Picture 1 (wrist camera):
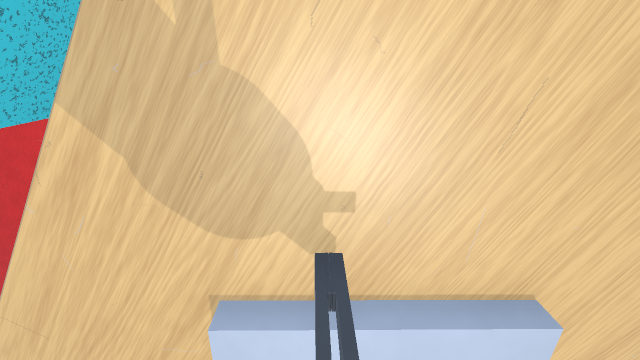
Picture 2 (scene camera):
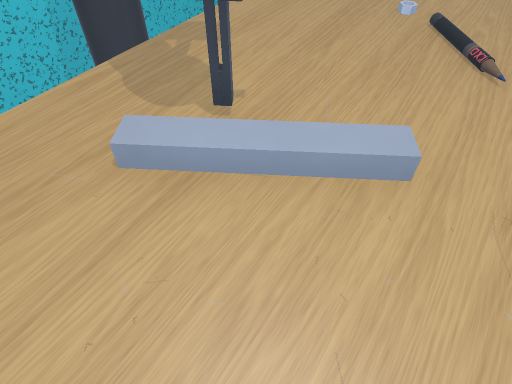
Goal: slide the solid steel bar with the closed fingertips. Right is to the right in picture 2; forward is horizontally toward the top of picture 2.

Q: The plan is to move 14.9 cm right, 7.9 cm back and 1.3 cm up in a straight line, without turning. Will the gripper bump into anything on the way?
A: Yes.
